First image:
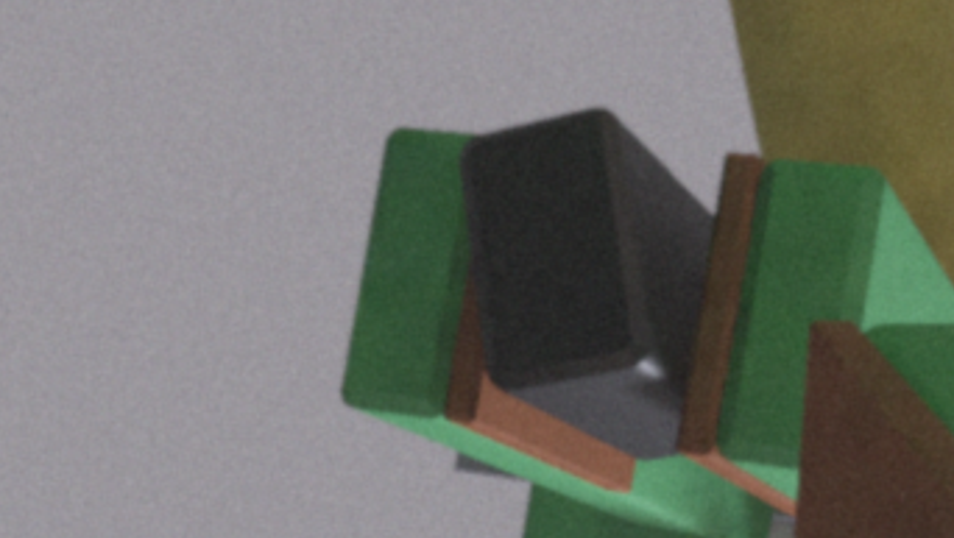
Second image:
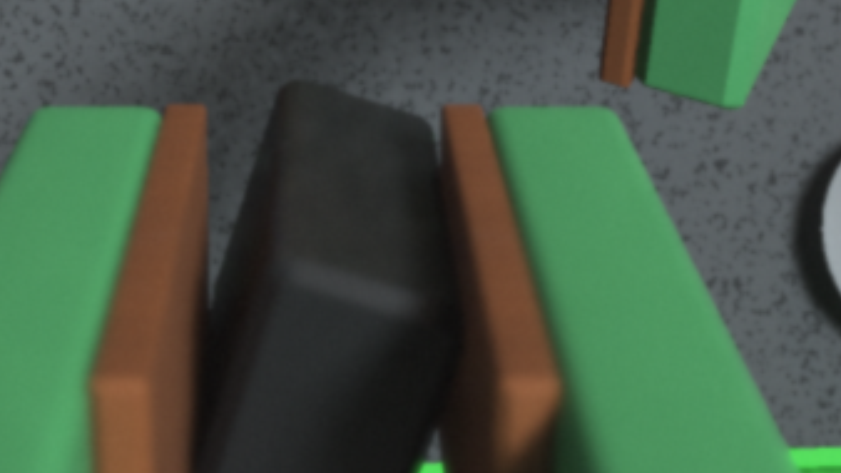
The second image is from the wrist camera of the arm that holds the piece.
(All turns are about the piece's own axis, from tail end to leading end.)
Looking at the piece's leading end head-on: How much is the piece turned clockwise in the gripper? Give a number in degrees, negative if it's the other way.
-18
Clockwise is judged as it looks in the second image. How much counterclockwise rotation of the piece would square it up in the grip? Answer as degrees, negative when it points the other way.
18
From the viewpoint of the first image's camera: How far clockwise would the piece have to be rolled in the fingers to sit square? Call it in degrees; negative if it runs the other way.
18
